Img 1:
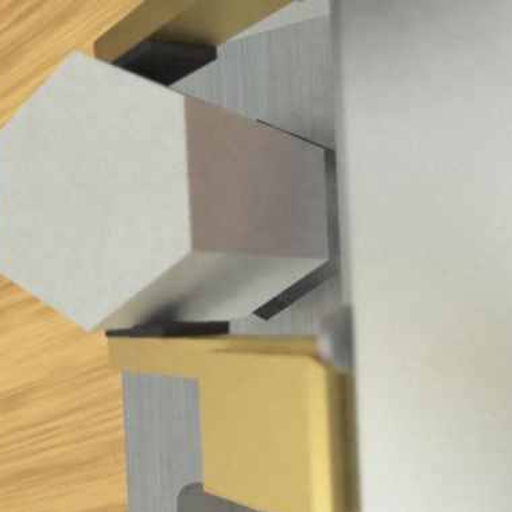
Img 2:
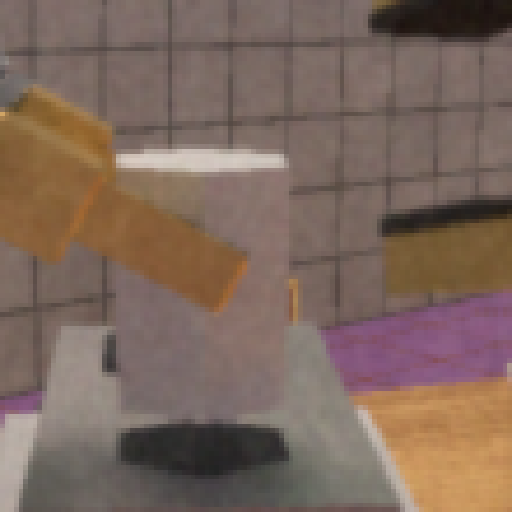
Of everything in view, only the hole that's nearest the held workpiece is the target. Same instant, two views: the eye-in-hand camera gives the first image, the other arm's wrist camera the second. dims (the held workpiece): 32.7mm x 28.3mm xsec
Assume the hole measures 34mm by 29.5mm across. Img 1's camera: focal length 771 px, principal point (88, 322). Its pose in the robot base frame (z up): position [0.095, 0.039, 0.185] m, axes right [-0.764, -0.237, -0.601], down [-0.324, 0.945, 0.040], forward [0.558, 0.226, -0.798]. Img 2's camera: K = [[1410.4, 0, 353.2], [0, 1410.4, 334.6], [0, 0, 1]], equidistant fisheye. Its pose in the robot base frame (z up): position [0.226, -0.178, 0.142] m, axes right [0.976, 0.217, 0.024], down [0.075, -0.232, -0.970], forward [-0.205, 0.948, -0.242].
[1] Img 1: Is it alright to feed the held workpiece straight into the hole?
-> Yes. It's lined up and straight, so slide it straight in.
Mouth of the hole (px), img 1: (261, 220)
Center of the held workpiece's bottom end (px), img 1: (238, 215)
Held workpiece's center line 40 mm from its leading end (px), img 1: (86, 192)
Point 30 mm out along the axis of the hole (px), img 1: (169, 205)
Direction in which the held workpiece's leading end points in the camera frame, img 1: [0.60, -0.04, 0.80]
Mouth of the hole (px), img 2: (202, 445)
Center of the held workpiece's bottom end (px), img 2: (200, 395)
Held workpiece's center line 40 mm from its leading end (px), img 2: (201, 166)
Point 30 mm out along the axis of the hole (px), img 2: (201, 277)
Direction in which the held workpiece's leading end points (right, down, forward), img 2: [-0.03, 0.97, 0.24]
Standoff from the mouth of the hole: 9 mm
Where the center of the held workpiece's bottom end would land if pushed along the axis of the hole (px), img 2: (200, 445)
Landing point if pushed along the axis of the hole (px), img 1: (262, 219)
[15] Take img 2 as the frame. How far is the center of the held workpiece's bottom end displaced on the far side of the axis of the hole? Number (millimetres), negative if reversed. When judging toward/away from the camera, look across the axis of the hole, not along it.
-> 0
